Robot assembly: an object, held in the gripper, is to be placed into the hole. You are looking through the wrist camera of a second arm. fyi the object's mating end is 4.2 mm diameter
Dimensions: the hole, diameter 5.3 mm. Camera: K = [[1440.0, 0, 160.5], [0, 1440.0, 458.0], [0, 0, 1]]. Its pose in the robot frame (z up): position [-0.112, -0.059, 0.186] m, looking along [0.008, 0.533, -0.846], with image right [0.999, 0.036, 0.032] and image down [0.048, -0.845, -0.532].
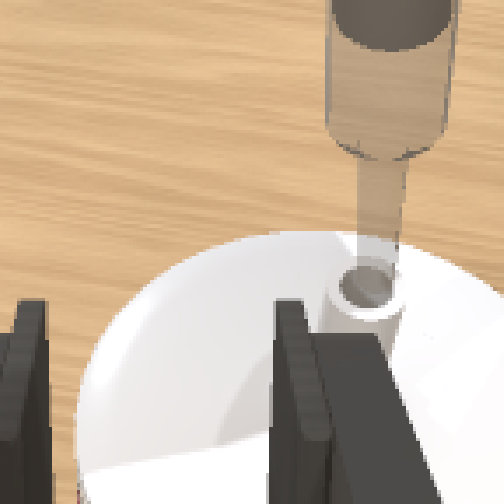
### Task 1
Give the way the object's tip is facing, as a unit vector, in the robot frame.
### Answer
[0.12, 0.01, -0.99]

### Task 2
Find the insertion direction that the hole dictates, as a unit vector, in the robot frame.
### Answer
[0.00, 0.00, -1.00]

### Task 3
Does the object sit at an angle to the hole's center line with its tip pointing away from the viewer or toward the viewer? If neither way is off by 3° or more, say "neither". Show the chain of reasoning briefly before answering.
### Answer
If it were straight, the object would be seen about 40° from end-on
It's seen about 38° from end-on
Its back end leans 40 - 38 = 2° toward the viewer, so its tip points away from the viewer
Answer: neither

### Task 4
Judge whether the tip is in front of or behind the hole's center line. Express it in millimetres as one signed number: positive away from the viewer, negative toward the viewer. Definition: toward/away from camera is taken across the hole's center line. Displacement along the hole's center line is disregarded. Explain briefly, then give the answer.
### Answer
Tip at (376, 279), hole at (367, 287)
Gap along the axis ≈ 3.1 mm
Pushed straight in, it lands at (371, 299)
Its miss has a component of 11.5 px toward the viewer
Scale that way ≈ 7.97 px/mm
Offset = 11.5 / 7.97 = 1.4 mm
Answer: -1.4
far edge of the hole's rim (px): (372, 266)
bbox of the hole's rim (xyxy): [340, 266, 394, 308]
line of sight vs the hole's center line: 40°
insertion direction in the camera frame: [-0.03, 0.53, 0.85]
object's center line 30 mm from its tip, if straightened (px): (437, 33)
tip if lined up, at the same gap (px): (372, 266)
